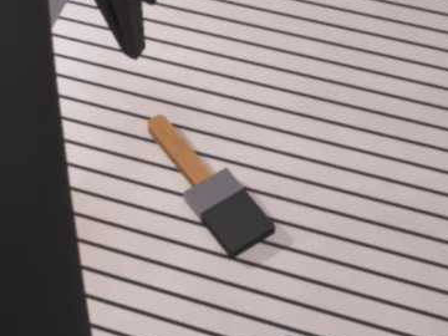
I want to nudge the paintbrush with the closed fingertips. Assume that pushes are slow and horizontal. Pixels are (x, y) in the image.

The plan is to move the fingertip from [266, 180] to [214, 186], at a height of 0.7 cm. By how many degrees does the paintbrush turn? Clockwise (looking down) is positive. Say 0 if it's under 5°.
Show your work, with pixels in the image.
In the image, it goes mostly left.
The center of mass is at [209, 189].
The push's line passes through the center of mass.
Pushing left, through the center of mass, slides it with almost no turn.
Answer: 0
